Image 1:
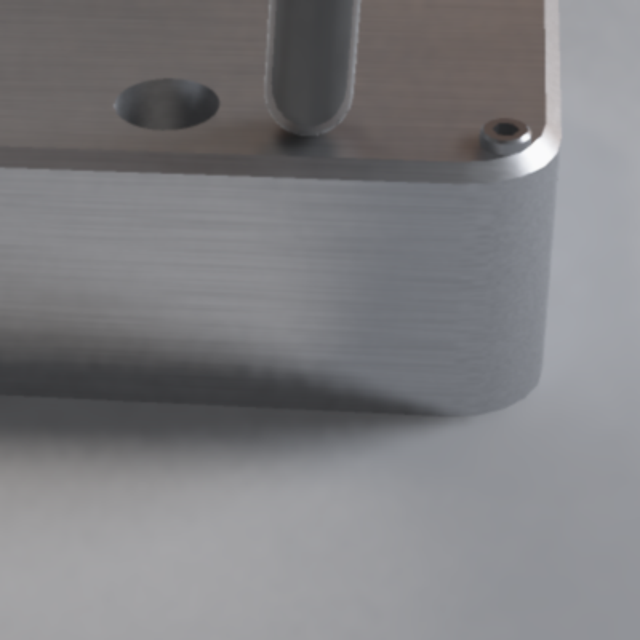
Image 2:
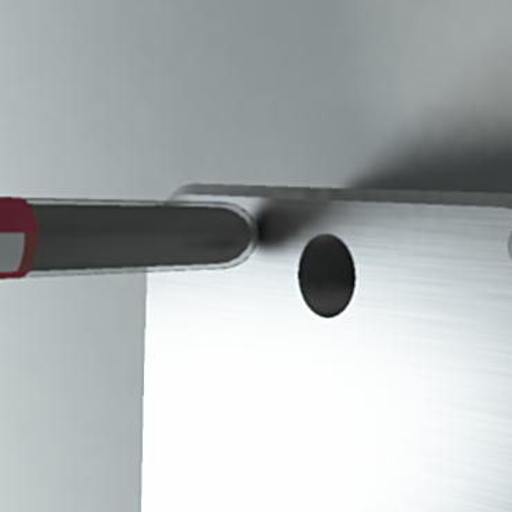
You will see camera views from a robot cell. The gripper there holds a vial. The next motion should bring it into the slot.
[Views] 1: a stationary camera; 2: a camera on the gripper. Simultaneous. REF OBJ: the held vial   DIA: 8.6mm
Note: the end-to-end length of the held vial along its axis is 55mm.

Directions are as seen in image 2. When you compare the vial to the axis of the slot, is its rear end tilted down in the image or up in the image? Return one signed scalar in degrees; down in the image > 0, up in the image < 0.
0
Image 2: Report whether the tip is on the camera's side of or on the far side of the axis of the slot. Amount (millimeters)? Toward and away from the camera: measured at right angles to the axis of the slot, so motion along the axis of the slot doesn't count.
Far side, 13.7 mm
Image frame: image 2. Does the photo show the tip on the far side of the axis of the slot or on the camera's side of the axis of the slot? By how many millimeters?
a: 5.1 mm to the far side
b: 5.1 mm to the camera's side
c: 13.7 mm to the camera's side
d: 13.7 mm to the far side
d
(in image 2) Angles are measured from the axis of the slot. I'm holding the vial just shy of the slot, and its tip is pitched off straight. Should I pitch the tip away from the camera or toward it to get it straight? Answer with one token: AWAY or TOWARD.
AWAY
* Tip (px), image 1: [306, 129]
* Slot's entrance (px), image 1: [167, 104]
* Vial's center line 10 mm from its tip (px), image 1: [312, 38]
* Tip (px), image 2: [251, 235]
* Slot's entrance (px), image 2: [326, 276]
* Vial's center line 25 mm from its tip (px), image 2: [42, 237]
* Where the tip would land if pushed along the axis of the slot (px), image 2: [253, 235]
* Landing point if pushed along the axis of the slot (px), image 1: [306, 130]
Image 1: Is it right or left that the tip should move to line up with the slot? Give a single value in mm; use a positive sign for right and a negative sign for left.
-13.7
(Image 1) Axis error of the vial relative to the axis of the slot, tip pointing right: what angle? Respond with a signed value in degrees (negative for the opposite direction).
-2
